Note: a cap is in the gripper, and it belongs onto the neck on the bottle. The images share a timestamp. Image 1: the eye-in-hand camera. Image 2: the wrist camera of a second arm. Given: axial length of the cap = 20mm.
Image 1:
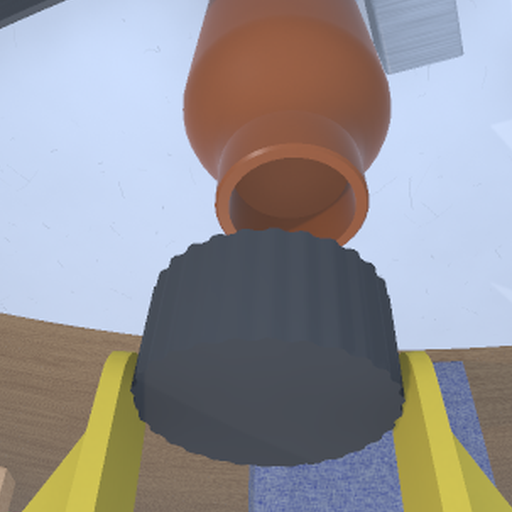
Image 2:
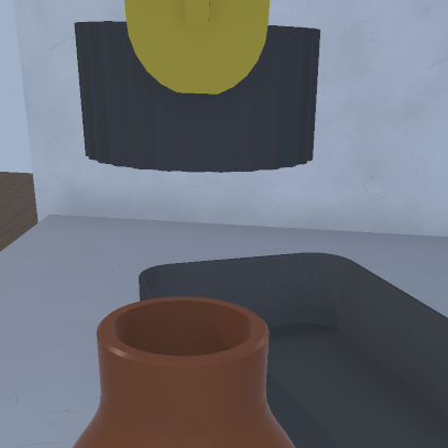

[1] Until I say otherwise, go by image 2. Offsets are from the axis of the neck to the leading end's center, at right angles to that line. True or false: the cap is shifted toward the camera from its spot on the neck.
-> False
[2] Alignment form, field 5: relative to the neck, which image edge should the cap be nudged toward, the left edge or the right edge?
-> Left edge
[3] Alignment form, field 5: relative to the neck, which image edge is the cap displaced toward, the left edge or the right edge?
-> Right edge
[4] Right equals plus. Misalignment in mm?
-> 3.2 mm
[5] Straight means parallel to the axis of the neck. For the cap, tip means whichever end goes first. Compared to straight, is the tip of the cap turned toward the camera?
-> Yes
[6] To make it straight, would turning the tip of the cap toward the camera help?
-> No
